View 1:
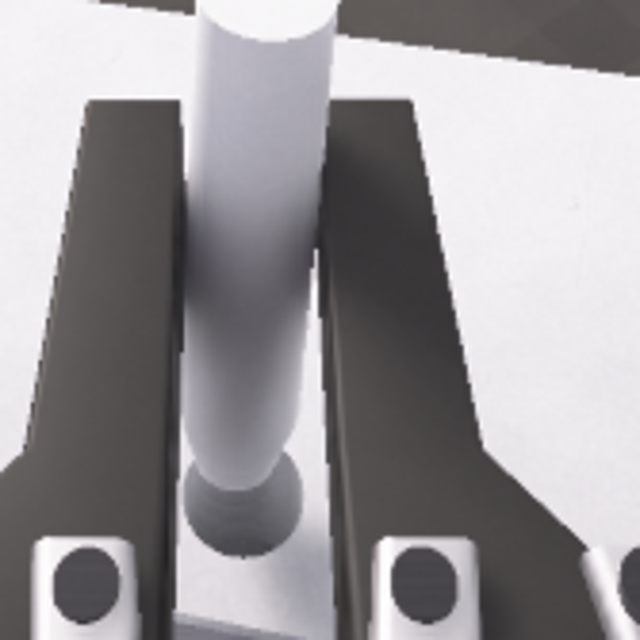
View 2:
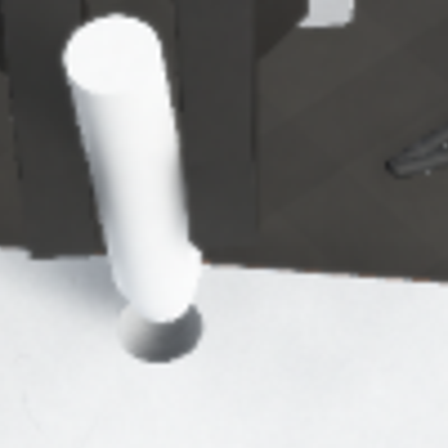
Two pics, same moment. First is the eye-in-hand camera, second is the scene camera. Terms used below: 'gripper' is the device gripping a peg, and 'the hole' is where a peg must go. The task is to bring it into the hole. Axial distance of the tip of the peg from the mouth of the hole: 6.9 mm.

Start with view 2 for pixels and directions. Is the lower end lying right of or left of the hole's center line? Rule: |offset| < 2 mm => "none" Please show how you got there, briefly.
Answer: Lower end at (162, 297), hole at (159, 328)
Gap along the axis ≈ 6.9 mm
Pushed straight in, it lands at (165, 327)
Its miss has a component of 5.5 px right
Scale that way ≈ 7.3 px/mm
Offset = 5.5 / 7.3 = 0.8 mm
So: none

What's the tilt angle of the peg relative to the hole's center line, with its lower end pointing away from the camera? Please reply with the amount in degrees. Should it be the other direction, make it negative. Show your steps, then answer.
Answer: Lower end at (162, 297)
50 mm back along its center line: (118, 80)
If it were straight, that would be at (141, 51)
The difference has a component of 25.5 px toward the camera
At about 6.02 px/mm, that's 25.5 / 6.02 = 4.2 mm
Its top leans asin(4.2 / 50) = 5° that way, so its lower end points away from the camera
So: +5

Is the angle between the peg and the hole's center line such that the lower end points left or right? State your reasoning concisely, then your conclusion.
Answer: Lower end at (162, 297)
50 mm back along its center line: (118, 80)
If it were straight, that would be at (141, 51)
The difference has a component of 25.9 px left
At about 8.05 px/mm, that's 25.9 / 8.05 = 3.2 mm
Its top leans asin(3.2 / 50) = 4° that way, so its lower end points right
So: right
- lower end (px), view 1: (234, 451)
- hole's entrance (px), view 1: (243, 493)
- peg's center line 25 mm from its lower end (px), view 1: (248, 260)
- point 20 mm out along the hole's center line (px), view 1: (240, 365)
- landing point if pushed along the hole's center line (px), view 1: (235, 493)

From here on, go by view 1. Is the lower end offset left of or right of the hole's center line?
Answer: left

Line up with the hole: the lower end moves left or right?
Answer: right
